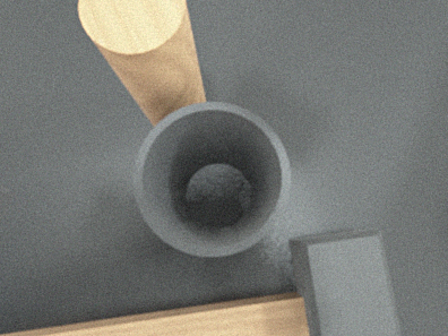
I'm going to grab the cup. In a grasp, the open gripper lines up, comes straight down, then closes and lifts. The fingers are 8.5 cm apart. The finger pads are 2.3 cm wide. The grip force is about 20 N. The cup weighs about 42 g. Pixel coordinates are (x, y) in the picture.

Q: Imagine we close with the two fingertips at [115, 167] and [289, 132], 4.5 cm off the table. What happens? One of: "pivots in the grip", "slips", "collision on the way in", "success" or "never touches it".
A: success
